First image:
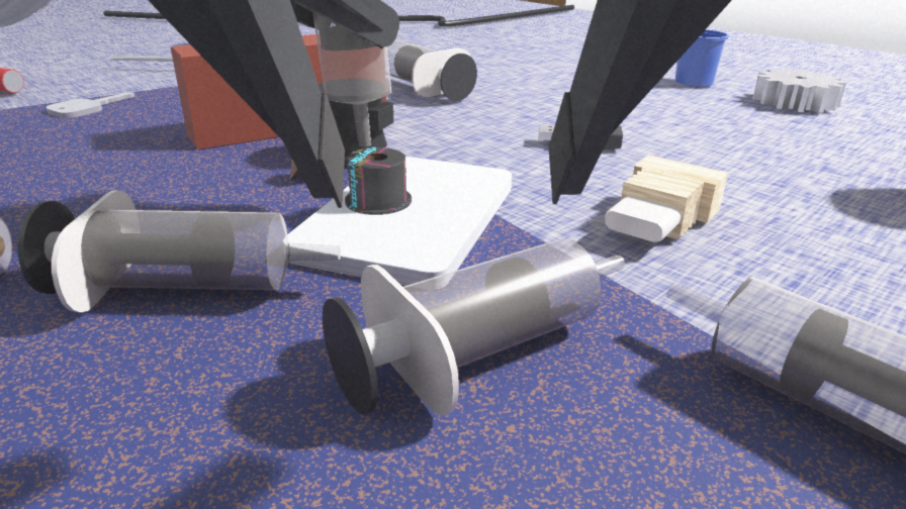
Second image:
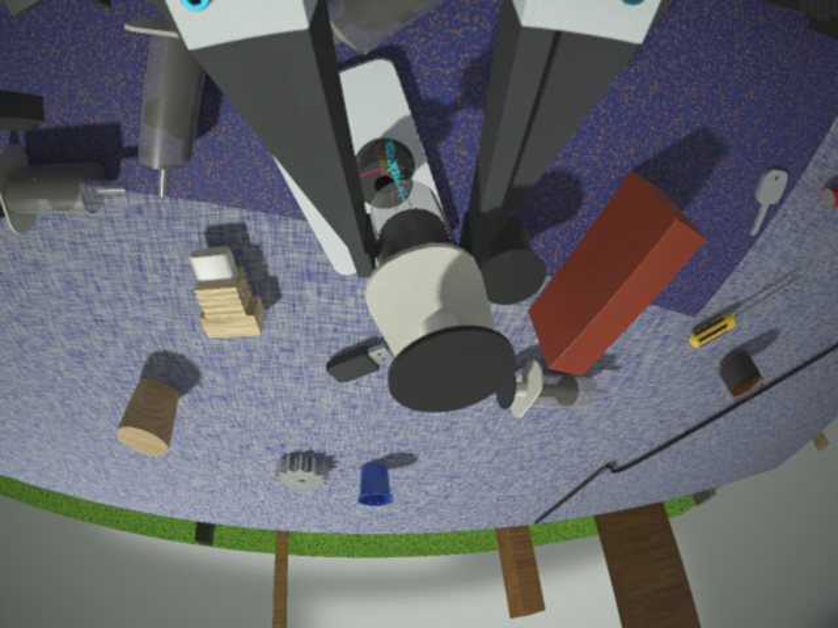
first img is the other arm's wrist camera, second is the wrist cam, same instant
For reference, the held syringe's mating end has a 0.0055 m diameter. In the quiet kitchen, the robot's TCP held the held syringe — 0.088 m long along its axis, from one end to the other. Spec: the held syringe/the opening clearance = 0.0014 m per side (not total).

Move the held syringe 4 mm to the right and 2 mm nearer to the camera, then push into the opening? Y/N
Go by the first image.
No. Tilt the held syringe's rear end 4° to the right and 4° nearer to the camera, pivoting on its tip. Then make that move, and slide it straight in.
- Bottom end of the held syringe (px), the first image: (365, 145)
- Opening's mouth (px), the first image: (376, 156)
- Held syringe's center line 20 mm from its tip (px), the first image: (358, 90)
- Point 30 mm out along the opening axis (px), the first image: (372, 74)
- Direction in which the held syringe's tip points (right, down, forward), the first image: [0.06, 0.90, 0.43]
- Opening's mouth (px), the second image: (384, 185)
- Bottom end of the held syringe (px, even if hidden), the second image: (397, 186)
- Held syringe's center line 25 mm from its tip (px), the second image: (407, 220)
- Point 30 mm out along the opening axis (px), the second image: (386, 226)
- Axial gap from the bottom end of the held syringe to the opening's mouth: 4 mm
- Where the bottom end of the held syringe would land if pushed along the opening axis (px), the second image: (396, 182)
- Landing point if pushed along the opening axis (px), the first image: (365, 154)
